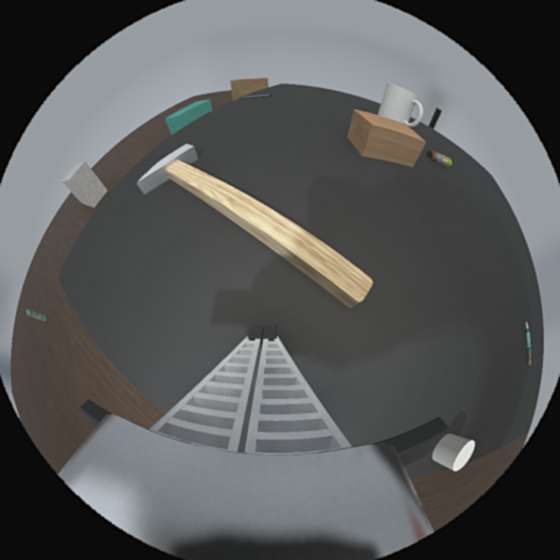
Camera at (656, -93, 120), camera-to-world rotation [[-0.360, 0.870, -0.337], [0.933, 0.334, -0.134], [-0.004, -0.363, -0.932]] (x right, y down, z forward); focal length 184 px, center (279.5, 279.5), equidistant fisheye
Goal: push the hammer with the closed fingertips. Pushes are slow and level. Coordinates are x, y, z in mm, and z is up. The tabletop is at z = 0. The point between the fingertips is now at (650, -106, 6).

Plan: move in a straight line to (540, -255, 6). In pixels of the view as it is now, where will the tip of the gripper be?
(183, 180)

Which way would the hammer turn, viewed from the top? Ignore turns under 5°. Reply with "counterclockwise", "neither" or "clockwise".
counterclockwise

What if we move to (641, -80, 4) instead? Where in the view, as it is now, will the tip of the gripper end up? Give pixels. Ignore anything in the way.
(307, 332)

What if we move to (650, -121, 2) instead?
(243, 324)
